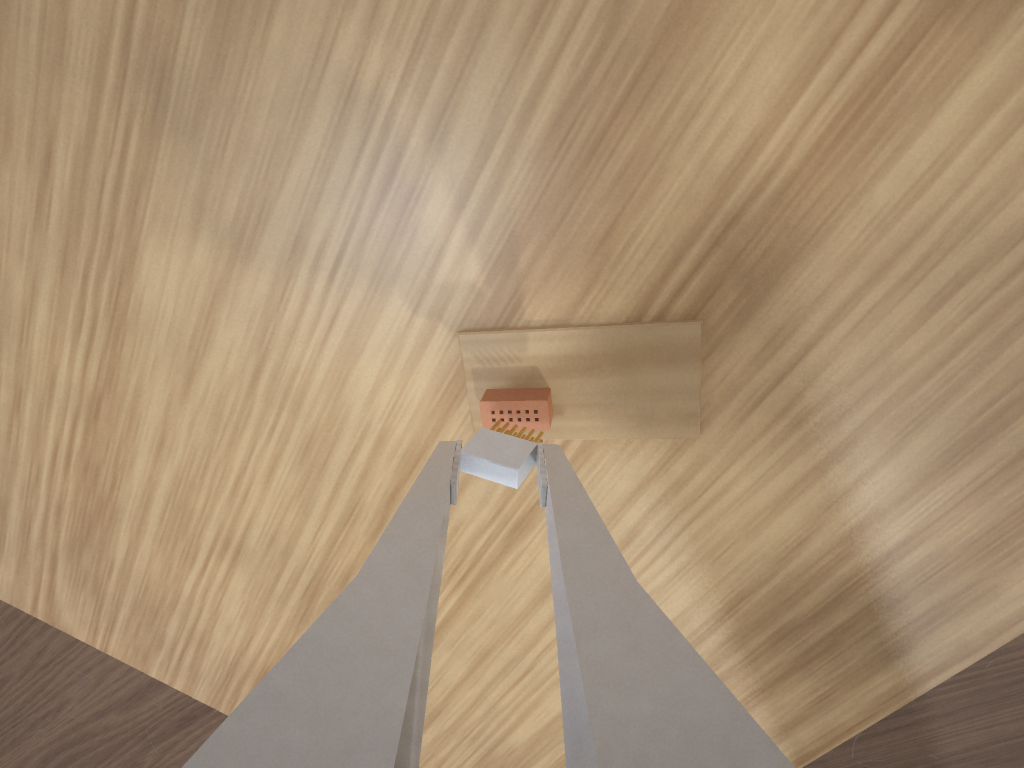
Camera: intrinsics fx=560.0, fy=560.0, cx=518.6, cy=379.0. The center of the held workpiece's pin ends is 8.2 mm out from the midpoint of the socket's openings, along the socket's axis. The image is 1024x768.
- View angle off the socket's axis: 31°

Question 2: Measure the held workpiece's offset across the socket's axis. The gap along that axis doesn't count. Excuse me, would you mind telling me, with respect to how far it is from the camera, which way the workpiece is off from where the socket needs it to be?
Too near the camera

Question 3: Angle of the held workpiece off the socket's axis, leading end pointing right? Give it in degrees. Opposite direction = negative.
14

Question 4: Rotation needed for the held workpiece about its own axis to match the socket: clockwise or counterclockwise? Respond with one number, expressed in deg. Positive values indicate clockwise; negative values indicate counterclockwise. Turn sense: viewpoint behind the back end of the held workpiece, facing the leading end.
-9

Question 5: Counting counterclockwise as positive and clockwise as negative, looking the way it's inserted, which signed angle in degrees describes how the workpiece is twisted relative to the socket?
-9°

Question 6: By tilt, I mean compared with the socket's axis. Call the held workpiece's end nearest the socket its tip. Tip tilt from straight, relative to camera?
6° toward the camera.

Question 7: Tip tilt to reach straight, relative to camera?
6° away from the camera.
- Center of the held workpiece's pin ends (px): (520, 430)
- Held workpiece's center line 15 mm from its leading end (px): (496, 459)
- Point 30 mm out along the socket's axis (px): (493, 476)
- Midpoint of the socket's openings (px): (514, 416)
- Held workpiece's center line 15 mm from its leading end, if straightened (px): (511, 460)

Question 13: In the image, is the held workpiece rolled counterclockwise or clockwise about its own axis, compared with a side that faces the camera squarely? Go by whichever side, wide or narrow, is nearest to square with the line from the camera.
Counterclockwise
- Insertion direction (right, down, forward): [0.17, -0.43, 0.89]
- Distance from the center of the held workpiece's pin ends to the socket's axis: 3 mm
